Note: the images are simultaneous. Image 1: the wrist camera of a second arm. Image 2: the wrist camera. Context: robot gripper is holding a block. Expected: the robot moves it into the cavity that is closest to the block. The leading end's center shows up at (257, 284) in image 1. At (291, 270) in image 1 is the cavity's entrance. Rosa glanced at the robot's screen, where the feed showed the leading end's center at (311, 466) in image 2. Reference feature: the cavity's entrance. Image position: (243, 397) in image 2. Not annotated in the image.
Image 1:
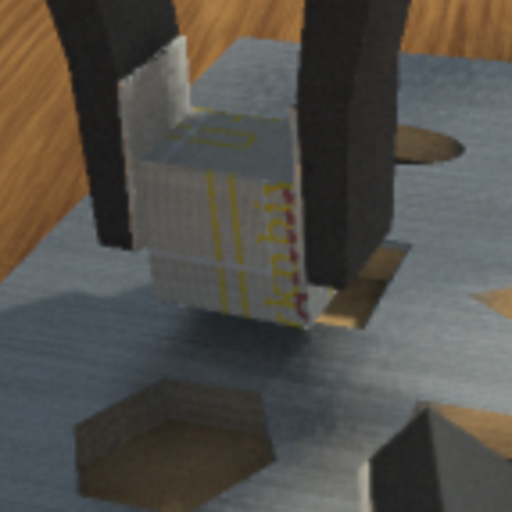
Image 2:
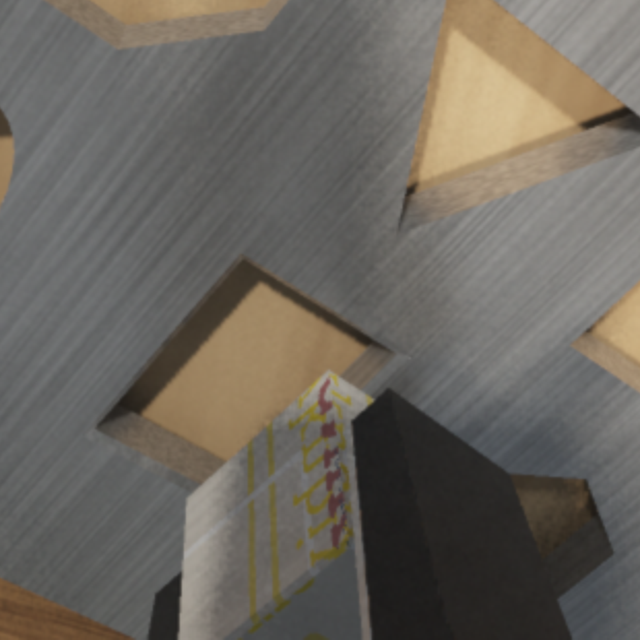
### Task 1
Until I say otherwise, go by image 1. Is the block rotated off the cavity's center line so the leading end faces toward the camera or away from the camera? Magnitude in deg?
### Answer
away, 1 degree

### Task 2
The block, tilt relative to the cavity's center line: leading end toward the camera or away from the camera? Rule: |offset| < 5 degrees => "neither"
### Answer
neither

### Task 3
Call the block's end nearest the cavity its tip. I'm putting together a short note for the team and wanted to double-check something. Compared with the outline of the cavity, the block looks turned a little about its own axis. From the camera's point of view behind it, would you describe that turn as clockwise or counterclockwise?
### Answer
Clockwise

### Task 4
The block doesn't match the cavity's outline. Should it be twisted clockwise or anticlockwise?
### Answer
anticlockwise

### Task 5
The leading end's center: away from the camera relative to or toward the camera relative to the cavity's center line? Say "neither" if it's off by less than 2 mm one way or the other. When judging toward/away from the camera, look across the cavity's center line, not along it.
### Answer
toward

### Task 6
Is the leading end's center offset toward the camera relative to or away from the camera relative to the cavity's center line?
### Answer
toward

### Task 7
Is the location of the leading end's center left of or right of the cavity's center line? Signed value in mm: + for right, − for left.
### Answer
-5

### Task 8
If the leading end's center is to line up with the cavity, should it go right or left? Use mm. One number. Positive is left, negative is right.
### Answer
-5
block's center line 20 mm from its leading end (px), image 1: (243, 160)
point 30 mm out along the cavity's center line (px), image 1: (276, 86)
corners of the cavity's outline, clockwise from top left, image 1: (229, 222), (405, 245), (359, 324), (171, 296)
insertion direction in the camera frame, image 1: [0.05, 0.94, 0.35]
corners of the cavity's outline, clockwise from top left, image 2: (243, 263), (398, 359), (244, 513), (92, 434)
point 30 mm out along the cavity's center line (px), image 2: (238, 633)
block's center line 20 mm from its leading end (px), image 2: (324, 624)
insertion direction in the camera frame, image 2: [-0.04, -0.45, 0.89]
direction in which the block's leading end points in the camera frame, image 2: [-0.06, -0.47, 0.88]
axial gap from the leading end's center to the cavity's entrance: 4 mm
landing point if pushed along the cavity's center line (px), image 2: (309, 442)
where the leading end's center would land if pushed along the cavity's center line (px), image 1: (259, 307)

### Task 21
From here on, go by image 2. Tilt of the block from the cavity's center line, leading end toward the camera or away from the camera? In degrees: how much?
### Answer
toward, 1 degree
